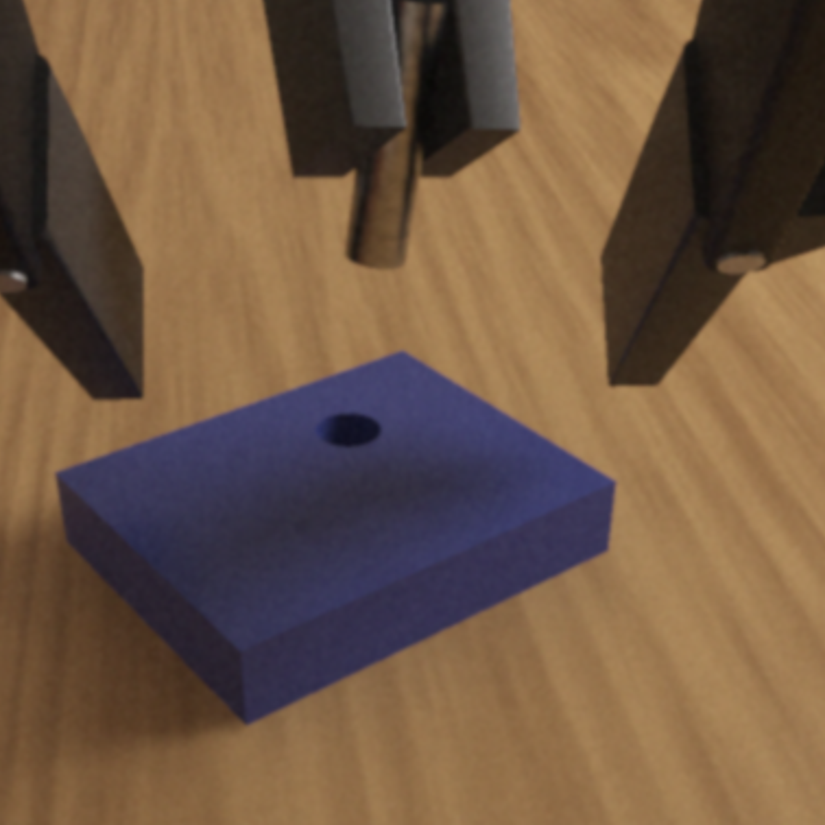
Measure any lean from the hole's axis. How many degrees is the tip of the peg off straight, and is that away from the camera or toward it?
3°, toward the camera
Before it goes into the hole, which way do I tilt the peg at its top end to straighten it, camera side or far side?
Camera side
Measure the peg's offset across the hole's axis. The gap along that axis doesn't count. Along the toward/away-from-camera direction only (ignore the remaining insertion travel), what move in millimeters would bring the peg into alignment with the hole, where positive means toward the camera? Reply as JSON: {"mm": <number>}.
{"mm": -5.3}
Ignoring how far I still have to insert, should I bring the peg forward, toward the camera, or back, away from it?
I should bring it back.
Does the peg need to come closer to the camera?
No.
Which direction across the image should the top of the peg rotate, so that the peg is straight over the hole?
Left
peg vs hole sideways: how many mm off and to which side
3.9 mm, right
